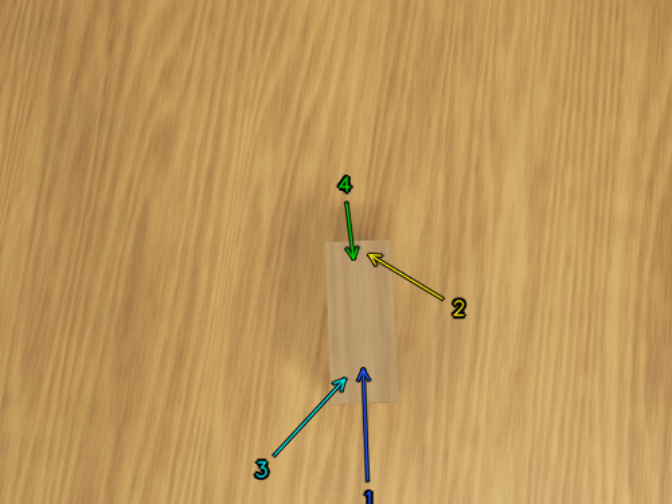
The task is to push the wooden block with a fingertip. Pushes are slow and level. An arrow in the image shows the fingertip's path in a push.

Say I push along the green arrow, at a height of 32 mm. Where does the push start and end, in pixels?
From (346, 202) to (353, 258)

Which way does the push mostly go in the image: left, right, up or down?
down

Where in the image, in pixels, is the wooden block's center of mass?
(361, 325)

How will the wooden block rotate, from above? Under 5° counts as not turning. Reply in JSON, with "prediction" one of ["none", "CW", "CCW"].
{"prediction": "none"}
